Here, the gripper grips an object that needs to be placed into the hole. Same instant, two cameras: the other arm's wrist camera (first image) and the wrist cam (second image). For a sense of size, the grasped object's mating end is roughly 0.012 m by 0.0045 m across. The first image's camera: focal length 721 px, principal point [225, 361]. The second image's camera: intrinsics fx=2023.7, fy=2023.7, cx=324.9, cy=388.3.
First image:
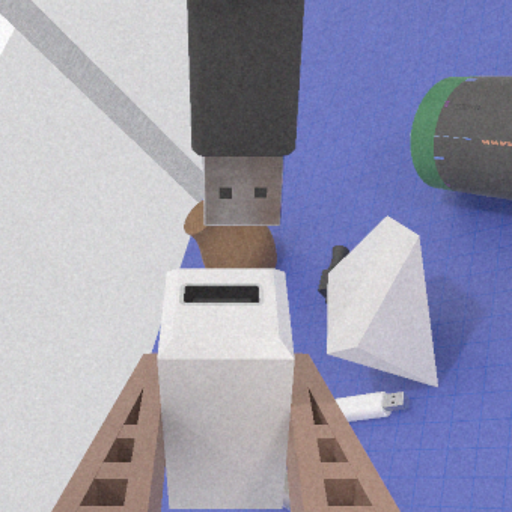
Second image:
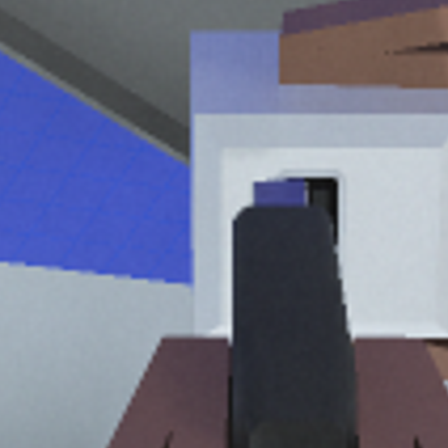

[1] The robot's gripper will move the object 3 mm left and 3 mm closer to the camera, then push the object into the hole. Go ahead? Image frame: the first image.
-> Yes. It's already straight, so go ahead.
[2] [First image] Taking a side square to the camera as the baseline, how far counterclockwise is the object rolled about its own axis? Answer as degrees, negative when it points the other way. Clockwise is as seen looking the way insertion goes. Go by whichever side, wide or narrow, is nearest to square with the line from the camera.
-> +2
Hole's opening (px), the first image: [221, 294]
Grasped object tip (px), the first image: [242, 219]
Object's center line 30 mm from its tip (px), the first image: [245, 15]
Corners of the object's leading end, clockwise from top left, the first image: [204, 213], [279, 213], [281, 226], [204, 226]
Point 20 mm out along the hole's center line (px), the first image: [221, 183]
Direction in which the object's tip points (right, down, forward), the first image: [0.00, 0.78, 0.63]
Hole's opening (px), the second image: [309, 244]
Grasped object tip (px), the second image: [279, 249]
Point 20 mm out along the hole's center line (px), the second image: [326, 319]
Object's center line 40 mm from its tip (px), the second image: [292, 436]
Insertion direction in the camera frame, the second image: [-0.08, -0.36, 0.93]
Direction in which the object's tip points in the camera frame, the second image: [-0.04, -0.36, 0.93]
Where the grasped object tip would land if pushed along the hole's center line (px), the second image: [271, 209]
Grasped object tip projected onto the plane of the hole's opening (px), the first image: [241, 282]
